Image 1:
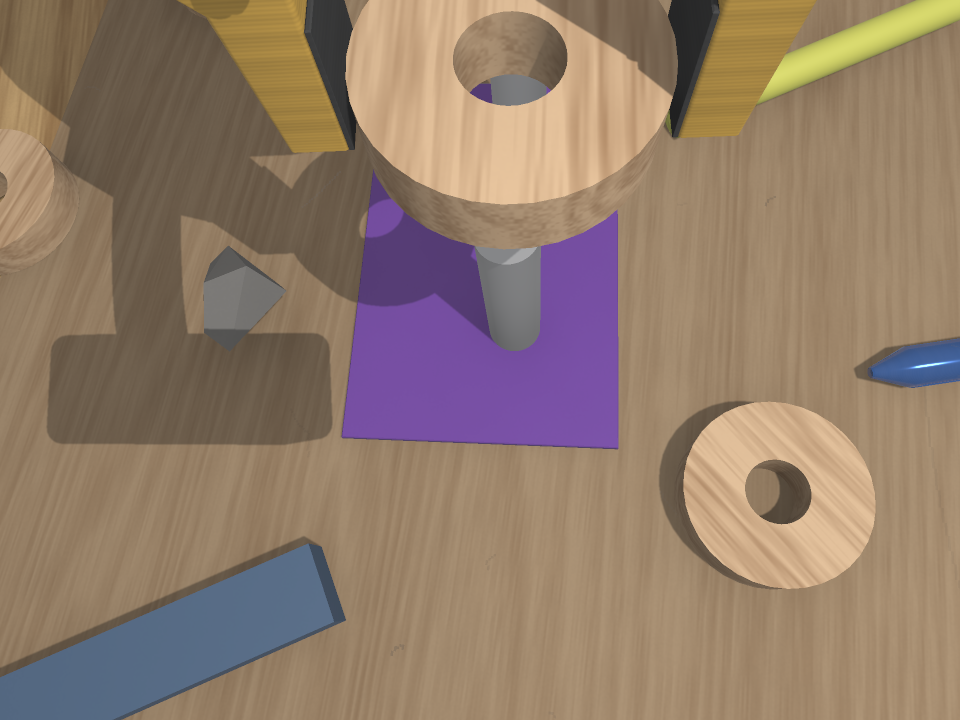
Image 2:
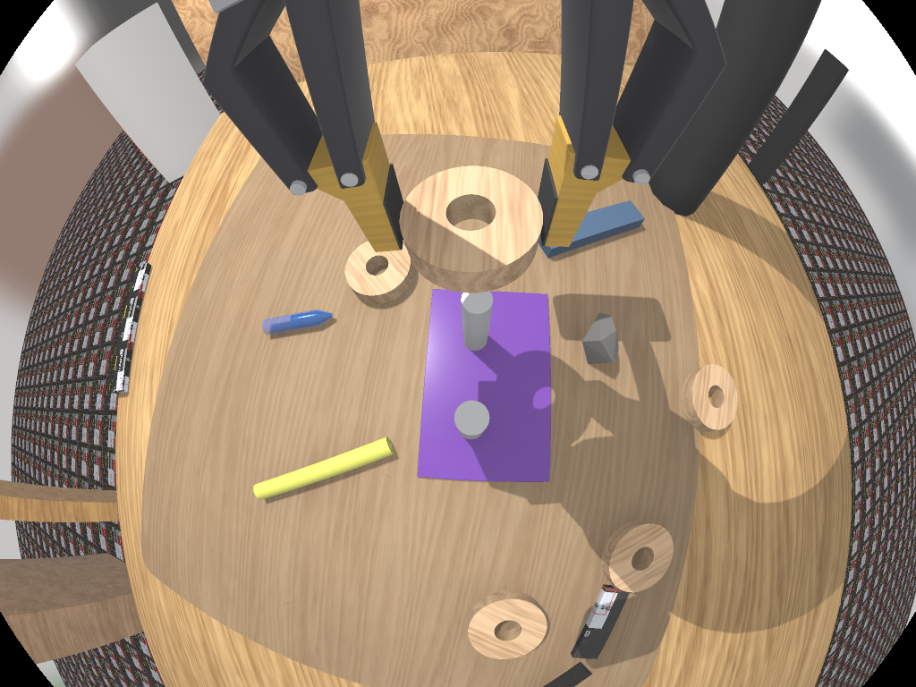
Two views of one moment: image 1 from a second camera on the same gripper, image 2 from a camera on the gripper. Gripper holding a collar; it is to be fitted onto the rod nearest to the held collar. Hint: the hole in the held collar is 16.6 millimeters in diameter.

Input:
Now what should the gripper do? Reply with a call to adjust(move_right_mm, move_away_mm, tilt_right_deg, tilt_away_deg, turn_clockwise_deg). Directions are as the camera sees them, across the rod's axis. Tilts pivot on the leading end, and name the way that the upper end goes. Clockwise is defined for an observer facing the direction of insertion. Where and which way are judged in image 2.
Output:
adjust(2.6, -3.4, 2, -1, 0)
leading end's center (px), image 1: [510, 116]
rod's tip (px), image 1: [506, 233]
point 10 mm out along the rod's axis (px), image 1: [504, 210]
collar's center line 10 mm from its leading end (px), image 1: [510, 74]
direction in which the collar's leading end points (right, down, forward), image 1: [0.04, 0.30, 0.95]
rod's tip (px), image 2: [477, 299]
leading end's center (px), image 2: [472, 236]
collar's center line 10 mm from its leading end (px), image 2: [471, 218]
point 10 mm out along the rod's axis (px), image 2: [477, 289]
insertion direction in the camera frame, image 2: [0.03, 0.32, 0.95]
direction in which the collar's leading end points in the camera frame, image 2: [0.07, 0.33, 0.94]
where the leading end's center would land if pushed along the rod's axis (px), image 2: [471, 292]
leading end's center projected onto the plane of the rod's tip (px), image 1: [517, 247]

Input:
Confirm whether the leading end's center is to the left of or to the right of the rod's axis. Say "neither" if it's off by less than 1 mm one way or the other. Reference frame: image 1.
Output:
right

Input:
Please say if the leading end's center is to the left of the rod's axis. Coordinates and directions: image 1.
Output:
no
